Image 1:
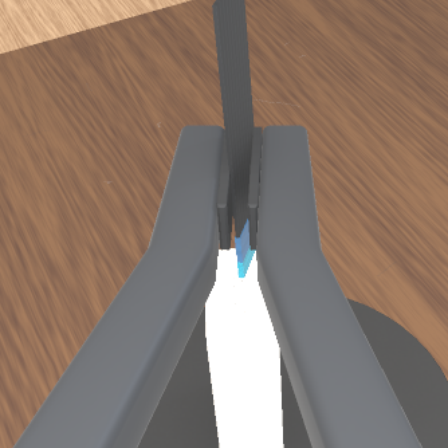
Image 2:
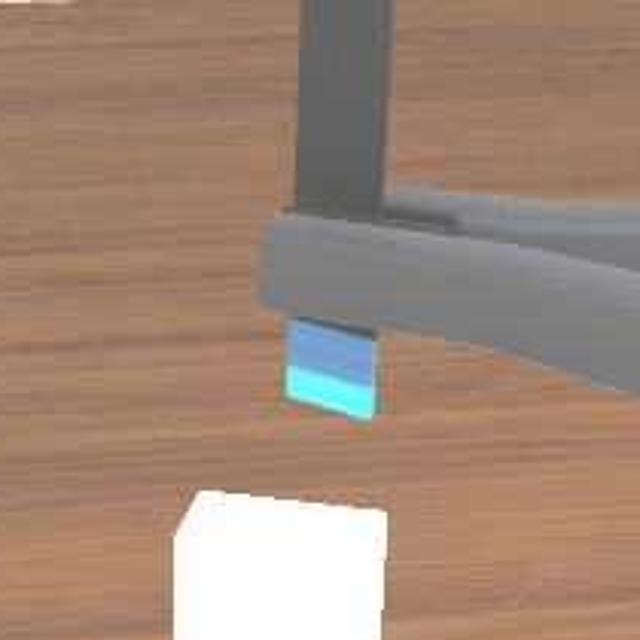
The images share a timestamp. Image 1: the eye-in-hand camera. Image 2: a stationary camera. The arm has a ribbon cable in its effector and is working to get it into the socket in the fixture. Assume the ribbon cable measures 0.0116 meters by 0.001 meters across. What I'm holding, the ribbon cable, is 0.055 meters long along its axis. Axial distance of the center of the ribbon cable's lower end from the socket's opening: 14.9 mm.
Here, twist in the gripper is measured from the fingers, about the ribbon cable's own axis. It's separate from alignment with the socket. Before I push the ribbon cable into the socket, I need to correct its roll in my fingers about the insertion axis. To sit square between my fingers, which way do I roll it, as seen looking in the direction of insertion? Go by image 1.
Counterclockwise
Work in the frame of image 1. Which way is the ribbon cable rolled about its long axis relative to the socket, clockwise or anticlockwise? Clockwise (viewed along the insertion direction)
Clockwise
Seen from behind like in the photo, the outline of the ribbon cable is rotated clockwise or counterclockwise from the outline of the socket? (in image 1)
clockwise
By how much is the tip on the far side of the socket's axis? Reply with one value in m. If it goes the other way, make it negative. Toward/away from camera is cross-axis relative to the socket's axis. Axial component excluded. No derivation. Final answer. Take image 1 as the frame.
-0.0047
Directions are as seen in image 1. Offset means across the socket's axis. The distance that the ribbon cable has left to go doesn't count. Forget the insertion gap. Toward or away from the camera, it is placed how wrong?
Too much toward the camera
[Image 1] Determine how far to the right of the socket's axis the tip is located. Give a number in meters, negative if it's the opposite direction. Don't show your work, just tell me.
0.0028
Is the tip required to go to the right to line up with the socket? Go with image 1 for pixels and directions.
No
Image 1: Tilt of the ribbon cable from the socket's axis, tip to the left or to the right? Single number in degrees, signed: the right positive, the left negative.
1
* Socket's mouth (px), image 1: (239, 291)
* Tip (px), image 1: (251, 254)
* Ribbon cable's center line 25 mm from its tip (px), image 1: (241, 147)
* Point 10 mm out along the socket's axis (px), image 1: (236, 256)
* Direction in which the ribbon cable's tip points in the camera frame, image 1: [0.02, 0.77, 0.64]
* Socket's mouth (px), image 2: (282, 523)
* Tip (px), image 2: (329, 406)
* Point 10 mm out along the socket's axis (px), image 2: (285, 448)
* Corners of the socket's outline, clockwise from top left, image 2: (234, 514), (332, 526), (330, 532), (231, 520)
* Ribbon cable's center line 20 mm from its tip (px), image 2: (336, 248)
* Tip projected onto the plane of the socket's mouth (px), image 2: (324, 518)
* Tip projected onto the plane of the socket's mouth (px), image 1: (254, 308)
